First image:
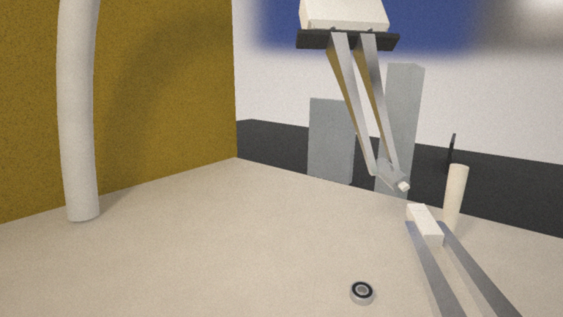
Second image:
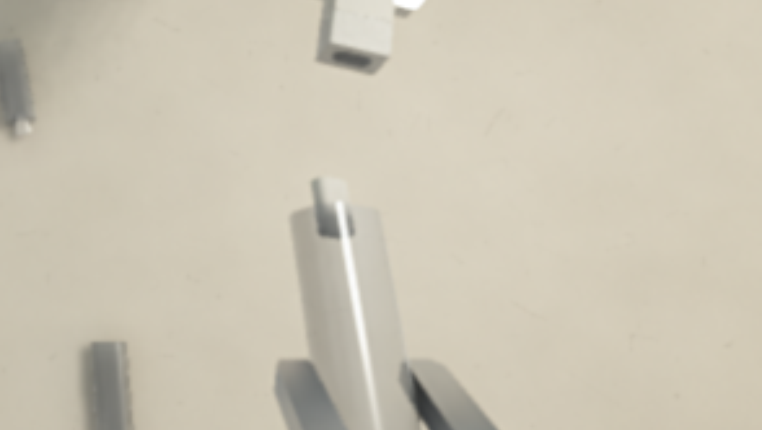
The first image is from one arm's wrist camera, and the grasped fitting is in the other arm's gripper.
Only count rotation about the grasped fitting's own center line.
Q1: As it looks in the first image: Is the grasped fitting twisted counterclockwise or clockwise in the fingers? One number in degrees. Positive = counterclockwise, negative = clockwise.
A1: 27.3

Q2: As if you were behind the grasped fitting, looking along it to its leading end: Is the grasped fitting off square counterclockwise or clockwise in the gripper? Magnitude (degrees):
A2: 27.3° clockwise

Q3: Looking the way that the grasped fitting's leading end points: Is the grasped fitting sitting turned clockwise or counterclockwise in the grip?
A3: clockwise
